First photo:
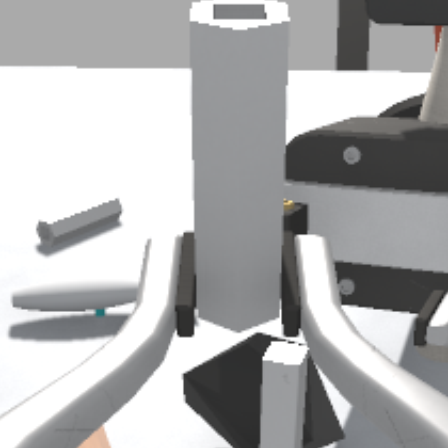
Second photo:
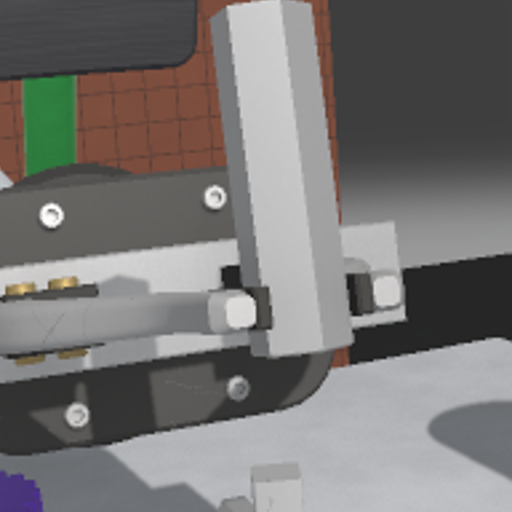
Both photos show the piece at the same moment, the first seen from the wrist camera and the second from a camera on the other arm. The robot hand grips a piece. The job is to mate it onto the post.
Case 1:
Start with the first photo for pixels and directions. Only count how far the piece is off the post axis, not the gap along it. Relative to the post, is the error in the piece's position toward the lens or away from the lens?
Toward the lens
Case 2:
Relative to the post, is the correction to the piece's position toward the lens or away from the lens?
Away from the lens
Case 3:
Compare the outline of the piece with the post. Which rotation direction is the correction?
Clockwise
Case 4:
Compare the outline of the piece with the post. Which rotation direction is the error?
Counterclockwise
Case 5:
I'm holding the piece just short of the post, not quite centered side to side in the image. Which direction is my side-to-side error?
Leftward.
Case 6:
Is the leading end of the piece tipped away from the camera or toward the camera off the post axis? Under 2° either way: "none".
Away
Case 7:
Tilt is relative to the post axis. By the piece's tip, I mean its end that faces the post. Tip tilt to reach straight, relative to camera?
10.1° toward the camera.
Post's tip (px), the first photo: [285, 352]
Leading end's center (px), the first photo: [238, 304]
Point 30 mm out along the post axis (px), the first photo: [293, 185]
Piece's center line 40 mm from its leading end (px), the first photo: [239, 57]
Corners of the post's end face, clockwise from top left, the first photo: [273, 340], [309, 346], [299, 365], [262, 358]
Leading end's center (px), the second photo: [302, 350]
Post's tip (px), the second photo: [275, 472]
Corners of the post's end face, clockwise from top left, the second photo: [249, 465], [297, 461], [302, 478], [252, 483]
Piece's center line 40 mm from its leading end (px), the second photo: [265, 55]
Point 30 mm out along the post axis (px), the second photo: [259, 241]
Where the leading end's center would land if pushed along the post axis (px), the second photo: [308, 443]
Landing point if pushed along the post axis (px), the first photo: [236, 377]
